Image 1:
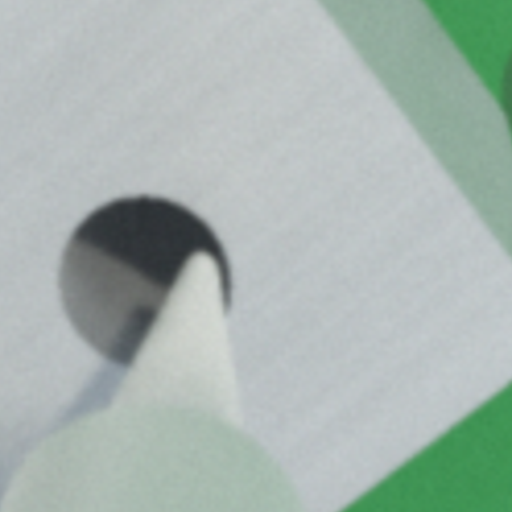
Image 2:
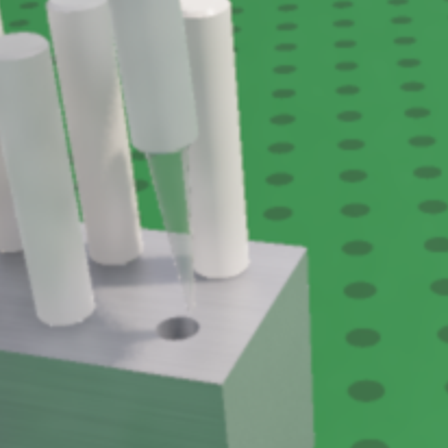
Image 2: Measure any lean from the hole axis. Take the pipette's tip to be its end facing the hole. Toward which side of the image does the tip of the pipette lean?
Right

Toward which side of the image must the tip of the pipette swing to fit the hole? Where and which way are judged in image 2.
Left

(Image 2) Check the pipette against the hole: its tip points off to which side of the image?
Right

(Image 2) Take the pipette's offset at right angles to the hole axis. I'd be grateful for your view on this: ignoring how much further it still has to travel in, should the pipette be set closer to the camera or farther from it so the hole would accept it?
farther

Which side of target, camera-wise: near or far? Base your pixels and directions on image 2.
Near.

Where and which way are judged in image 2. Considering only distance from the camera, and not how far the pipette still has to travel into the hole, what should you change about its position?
Move it farther from the camera

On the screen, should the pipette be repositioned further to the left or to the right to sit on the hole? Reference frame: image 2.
It should be repositioned further to the left.

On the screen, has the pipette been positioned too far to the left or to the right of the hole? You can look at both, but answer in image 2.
It has been positioned too far to the right.

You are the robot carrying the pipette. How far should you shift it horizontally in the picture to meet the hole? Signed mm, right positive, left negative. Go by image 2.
-3.9 mm
